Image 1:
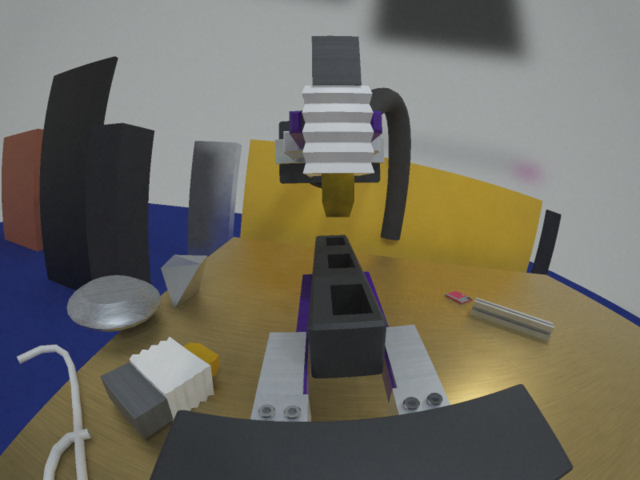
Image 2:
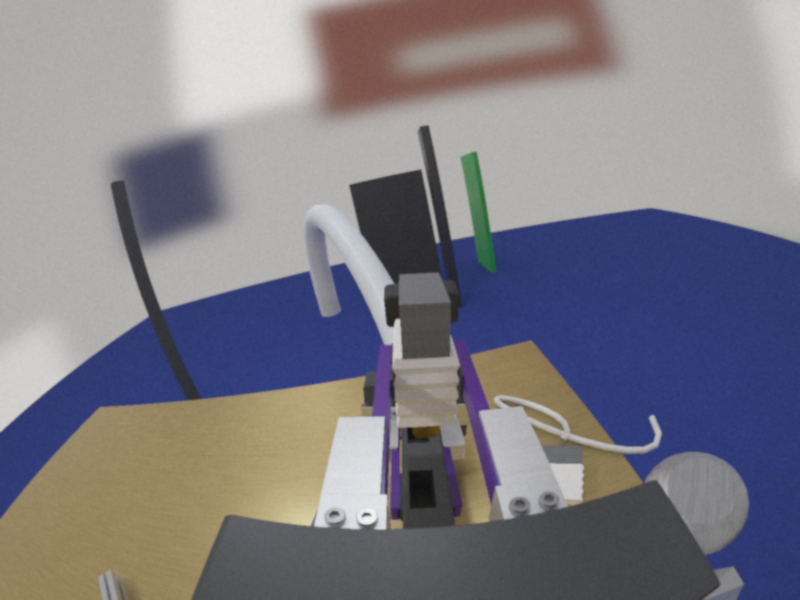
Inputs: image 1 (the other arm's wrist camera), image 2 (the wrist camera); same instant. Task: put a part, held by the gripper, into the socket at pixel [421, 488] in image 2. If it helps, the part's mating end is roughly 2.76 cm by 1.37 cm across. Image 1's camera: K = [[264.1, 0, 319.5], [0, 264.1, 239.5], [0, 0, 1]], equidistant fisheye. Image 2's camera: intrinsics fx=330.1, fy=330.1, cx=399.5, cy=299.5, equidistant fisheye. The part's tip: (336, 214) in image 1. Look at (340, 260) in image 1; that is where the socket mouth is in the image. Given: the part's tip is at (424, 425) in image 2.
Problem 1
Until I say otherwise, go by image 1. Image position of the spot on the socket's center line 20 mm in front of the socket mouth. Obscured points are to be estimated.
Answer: (339, 226)

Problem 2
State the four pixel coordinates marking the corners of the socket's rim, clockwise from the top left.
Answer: (327, 254), (349, 253), (355, 267), (328, 268)

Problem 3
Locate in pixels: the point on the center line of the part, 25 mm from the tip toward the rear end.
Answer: (336, 162)

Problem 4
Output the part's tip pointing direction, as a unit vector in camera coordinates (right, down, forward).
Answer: [0.02, 0.98, 0.21]

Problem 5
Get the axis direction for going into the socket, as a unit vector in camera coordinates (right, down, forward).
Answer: [0.04, 0.98, 0.21]

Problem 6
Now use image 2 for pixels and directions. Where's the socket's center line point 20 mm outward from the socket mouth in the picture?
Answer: (422, 466)

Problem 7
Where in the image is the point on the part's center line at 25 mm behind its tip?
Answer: (424, 389)

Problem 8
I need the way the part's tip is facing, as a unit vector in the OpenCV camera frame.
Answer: [0.05, 0.94, 0.34]

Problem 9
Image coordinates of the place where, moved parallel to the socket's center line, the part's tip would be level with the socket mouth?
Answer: (423, 460)

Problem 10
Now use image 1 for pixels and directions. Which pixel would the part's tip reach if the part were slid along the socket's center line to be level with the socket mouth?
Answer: (338, 273)

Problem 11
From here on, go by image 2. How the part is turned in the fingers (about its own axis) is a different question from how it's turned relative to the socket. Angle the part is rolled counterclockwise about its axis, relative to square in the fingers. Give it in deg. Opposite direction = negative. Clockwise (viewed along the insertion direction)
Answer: 0

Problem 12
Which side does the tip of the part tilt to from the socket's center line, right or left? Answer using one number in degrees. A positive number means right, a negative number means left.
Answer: 2

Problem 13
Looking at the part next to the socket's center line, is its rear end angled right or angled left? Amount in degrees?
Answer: 2° left

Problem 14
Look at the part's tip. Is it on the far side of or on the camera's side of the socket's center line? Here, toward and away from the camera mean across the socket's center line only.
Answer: Far side

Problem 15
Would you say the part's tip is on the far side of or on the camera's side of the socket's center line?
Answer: Far side
